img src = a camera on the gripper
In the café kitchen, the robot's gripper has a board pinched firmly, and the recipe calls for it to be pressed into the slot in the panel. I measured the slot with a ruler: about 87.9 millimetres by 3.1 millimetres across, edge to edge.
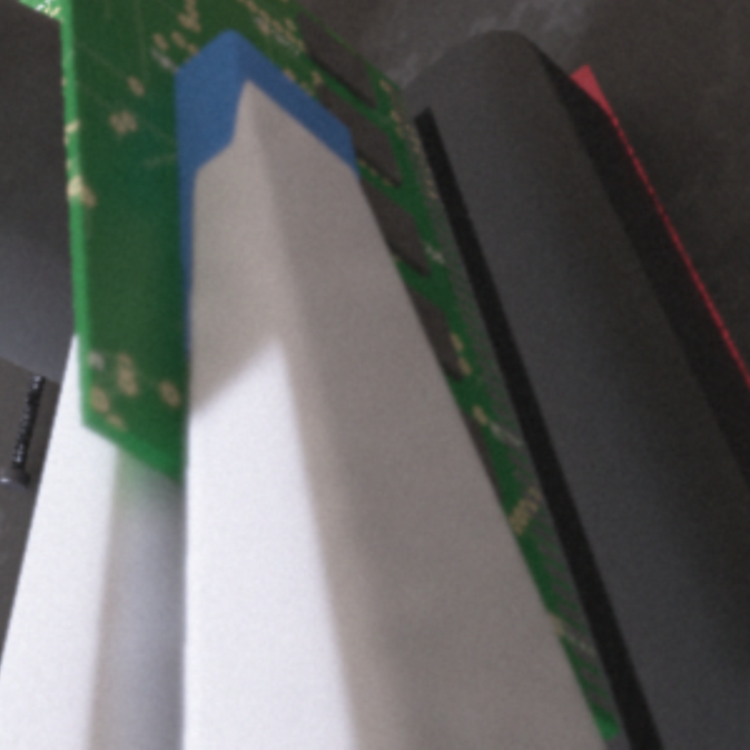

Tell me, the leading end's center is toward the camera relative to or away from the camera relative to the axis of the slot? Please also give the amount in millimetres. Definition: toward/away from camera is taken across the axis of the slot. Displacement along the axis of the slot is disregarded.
toward, 0.1 mm
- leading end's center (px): (480, 342)
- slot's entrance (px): (512, 368)
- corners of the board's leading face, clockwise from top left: (394, 104), (403, 97), (614, 708), (599, 717)
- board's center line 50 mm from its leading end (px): (167, 108)
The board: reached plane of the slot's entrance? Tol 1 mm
no
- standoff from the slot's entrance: 6.1 mm
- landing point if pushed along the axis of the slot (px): (514, 366)
